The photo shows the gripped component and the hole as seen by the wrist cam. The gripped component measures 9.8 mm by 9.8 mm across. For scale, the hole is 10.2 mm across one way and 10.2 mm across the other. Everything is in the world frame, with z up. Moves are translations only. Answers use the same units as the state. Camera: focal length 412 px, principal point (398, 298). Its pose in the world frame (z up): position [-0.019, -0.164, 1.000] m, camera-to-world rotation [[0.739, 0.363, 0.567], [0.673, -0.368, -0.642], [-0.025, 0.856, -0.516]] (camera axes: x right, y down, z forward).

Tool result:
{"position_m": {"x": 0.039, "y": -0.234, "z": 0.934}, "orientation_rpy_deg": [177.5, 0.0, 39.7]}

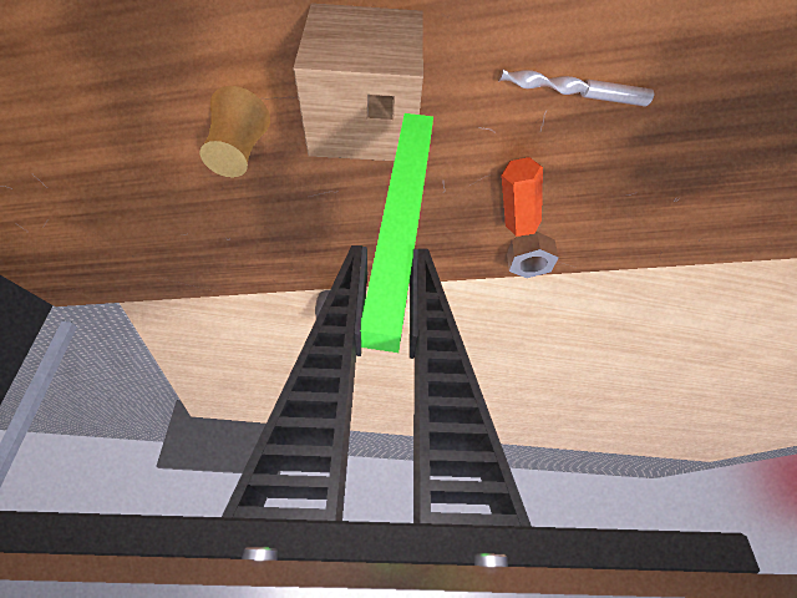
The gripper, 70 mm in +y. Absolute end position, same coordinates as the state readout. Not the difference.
{"x": 0.039, "y": -0.164, "z": 0.934}
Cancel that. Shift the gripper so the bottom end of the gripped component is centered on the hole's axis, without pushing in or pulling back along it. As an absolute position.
{"x": 0.036, "y": -0.252, "z": 0.934}
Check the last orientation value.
[177.5, 0.0, 39.7]
